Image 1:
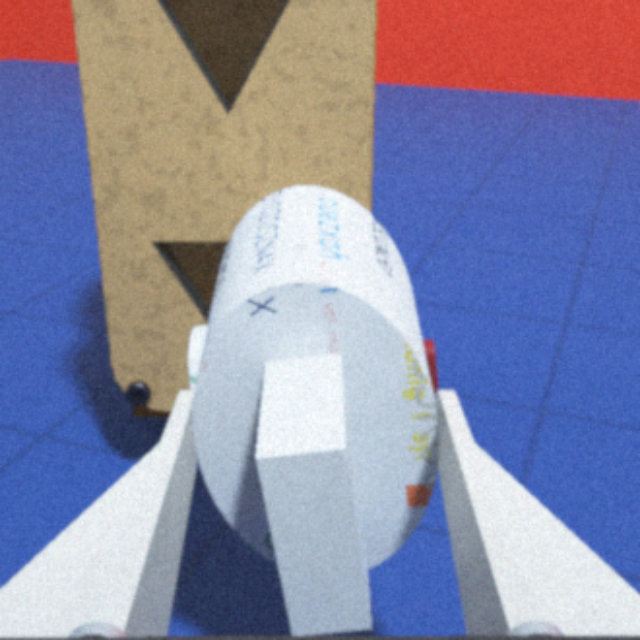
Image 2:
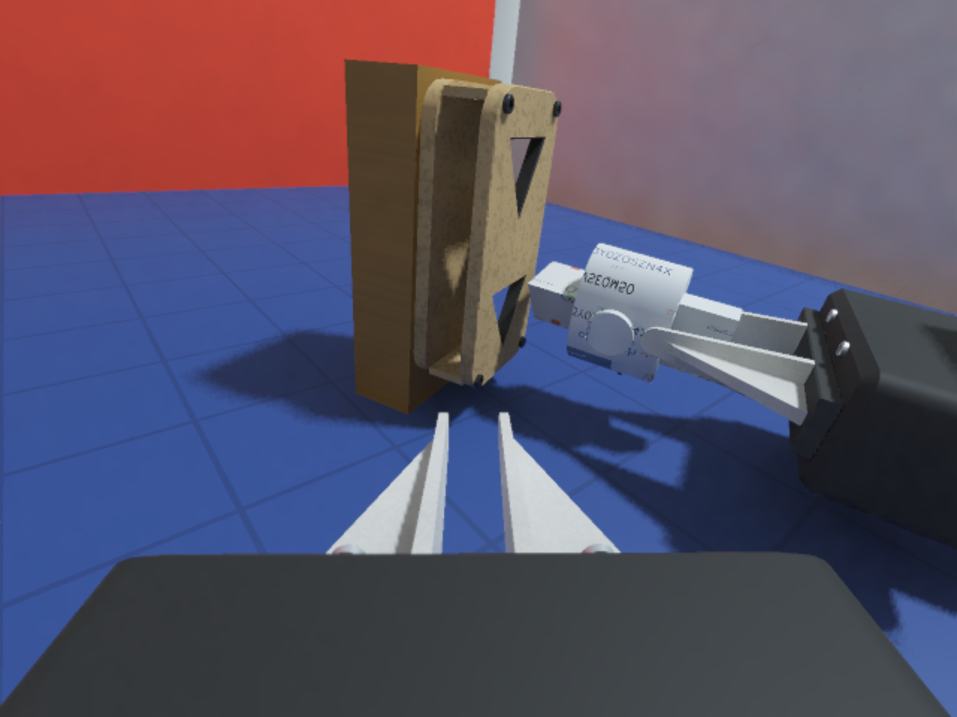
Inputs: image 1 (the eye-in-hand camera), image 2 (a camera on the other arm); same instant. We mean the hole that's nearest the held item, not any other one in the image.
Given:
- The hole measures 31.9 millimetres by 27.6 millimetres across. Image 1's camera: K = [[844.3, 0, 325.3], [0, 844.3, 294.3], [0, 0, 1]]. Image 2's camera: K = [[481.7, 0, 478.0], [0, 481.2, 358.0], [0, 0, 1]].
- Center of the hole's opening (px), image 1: (235, 285)
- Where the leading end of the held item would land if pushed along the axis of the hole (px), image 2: (525, 284)
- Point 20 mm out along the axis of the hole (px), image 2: (552, 319)

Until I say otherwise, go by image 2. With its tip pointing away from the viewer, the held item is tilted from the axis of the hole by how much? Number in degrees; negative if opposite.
0

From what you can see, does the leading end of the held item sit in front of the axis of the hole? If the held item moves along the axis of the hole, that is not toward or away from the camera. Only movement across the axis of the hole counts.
No
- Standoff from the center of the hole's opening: 6.0 mm

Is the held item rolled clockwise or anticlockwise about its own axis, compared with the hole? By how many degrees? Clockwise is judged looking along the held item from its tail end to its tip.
Anticlockwise, 8°

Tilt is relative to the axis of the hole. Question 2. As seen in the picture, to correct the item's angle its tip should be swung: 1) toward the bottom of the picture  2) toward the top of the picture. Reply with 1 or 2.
1

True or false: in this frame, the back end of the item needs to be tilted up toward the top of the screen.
True
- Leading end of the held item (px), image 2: (537, 287)
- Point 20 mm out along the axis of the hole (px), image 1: (227, 326)
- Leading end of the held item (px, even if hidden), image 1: (317, 272)
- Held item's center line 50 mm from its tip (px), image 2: (652, 323)
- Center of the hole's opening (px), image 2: (507, 306)
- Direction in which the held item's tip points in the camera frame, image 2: [-0.87, -0.34, 0.37]
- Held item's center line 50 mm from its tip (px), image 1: (317, 413)
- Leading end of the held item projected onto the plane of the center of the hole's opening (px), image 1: (317, 261)

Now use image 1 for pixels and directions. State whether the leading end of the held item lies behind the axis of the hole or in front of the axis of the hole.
In front

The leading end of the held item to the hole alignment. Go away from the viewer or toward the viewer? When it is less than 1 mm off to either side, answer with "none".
Away
